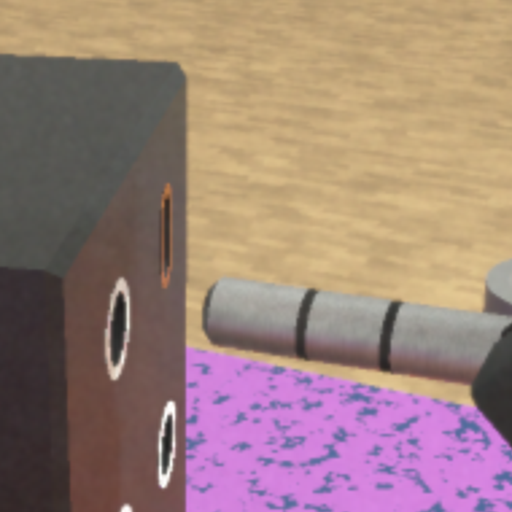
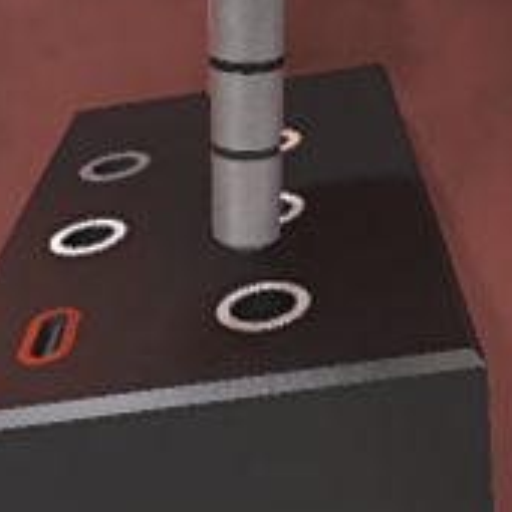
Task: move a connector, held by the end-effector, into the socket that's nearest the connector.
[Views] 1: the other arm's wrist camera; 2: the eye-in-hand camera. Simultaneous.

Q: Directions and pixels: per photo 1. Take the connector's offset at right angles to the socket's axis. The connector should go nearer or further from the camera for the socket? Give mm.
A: Further, 1.0 mm.
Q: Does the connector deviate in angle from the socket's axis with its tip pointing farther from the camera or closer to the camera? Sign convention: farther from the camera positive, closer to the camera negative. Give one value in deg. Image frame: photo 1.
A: 9
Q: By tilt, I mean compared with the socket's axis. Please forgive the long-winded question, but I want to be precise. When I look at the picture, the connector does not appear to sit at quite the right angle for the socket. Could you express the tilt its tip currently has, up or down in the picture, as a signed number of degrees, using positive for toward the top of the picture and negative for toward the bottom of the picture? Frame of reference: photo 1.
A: +4°
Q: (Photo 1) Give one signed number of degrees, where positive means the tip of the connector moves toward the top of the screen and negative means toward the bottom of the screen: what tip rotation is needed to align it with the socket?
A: -4
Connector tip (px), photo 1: (209, 310)
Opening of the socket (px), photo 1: (117, 329)
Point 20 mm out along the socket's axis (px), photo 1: (335, 346)
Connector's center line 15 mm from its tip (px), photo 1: (371, 333)
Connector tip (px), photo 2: (246, 240)
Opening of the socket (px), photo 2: (263, 305)
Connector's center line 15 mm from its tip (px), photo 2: (246, 81)
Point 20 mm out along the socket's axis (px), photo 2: (227, 113)
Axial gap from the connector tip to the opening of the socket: 8.6 mm
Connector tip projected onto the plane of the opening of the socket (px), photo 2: (261, 318)
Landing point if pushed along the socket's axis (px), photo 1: (117, 303)
